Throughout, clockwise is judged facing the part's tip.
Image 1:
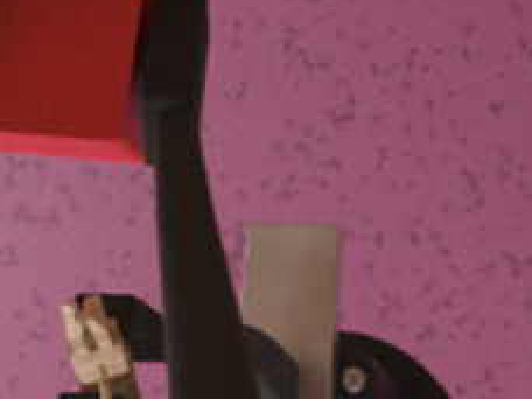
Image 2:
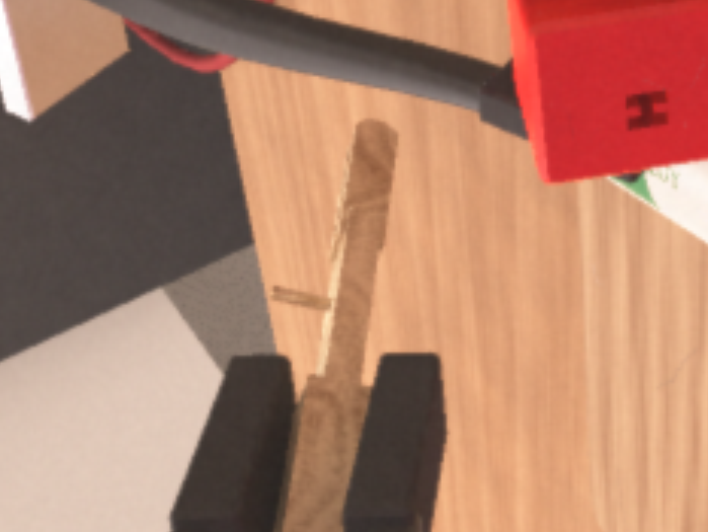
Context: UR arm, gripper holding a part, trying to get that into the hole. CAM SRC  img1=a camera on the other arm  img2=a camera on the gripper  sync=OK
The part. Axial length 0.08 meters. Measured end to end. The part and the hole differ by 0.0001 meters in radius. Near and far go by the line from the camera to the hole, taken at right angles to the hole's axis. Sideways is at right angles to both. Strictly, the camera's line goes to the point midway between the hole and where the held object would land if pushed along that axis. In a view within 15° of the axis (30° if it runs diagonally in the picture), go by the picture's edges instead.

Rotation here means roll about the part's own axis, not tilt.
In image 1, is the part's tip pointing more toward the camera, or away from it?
toward

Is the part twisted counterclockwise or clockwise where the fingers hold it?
counterclockwise
